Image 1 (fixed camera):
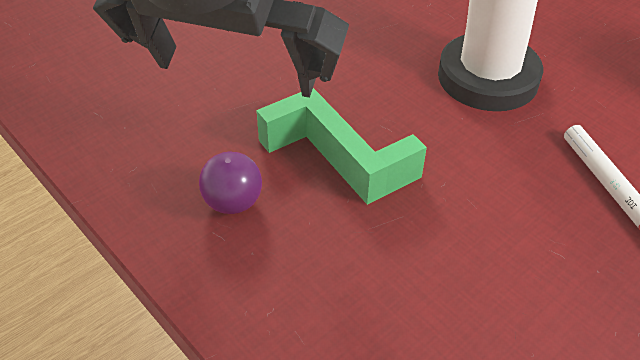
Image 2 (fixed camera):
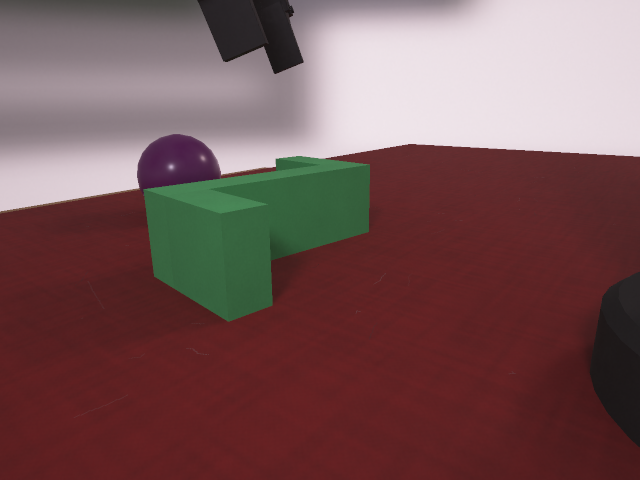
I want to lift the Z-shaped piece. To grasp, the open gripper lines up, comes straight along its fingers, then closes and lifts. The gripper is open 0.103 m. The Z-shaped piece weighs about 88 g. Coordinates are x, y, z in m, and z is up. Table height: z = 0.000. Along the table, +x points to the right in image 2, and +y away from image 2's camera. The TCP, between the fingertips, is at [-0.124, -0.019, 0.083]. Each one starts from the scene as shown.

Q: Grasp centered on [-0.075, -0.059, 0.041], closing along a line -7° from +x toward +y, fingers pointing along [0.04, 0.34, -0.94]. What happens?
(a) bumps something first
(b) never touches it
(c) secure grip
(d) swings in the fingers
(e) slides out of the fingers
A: b

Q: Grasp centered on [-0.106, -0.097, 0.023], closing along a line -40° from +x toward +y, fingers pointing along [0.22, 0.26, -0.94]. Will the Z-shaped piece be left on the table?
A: No.

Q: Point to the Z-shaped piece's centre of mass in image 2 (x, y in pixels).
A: [274, 214]

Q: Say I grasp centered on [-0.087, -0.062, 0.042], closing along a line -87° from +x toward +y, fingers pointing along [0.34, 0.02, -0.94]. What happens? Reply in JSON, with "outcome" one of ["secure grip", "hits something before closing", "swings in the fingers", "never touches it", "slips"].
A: {"outcome": "never touches it"}

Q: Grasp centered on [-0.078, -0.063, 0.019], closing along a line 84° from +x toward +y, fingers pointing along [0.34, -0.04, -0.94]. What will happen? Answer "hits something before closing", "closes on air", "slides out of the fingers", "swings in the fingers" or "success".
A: slides out of the fingers

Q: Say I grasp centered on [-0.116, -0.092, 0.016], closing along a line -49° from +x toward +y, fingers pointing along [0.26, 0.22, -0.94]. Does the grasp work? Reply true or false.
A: true
